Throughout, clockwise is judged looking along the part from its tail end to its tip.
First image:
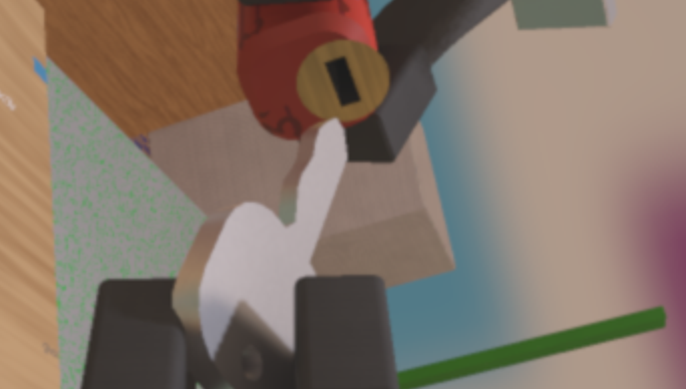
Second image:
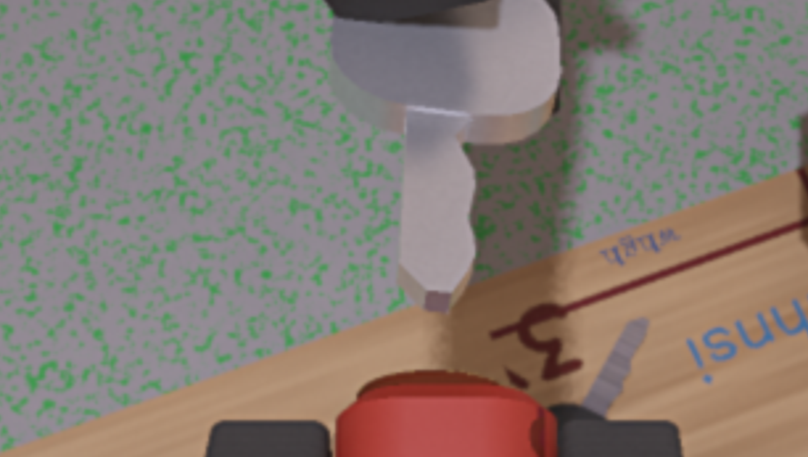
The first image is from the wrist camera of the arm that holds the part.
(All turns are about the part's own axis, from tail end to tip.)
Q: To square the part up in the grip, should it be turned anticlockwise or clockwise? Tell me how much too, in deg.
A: clockwise, 30°
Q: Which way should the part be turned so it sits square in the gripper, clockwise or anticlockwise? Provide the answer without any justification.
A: clockwise
